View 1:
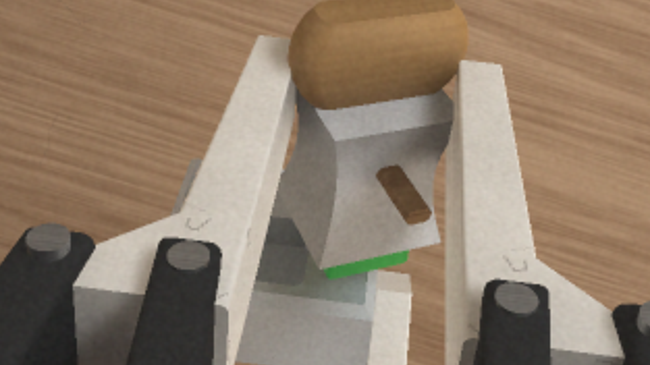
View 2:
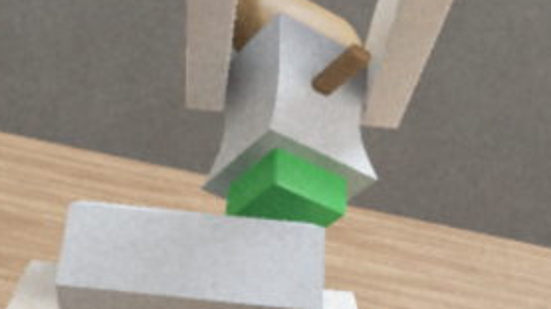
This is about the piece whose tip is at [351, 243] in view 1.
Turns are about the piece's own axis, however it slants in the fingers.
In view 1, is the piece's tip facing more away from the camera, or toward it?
away

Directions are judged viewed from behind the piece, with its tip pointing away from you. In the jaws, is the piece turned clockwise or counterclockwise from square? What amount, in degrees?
counterclockwise, 28.0°
